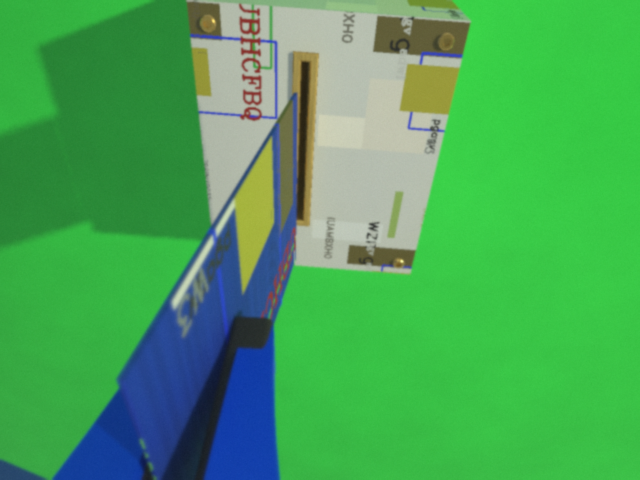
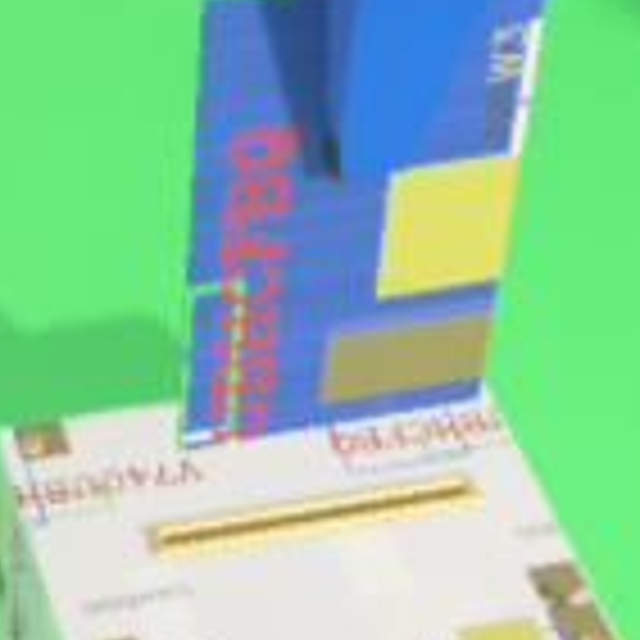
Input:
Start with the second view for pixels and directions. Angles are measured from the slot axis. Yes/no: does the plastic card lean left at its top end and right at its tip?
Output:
yes

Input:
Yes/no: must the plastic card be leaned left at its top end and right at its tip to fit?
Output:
no

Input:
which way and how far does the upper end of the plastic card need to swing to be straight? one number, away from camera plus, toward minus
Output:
-6°

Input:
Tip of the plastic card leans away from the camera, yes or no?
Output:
No

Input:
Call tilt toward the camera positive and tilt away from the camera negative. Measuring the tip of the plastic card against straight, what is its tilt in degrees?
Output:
+6°
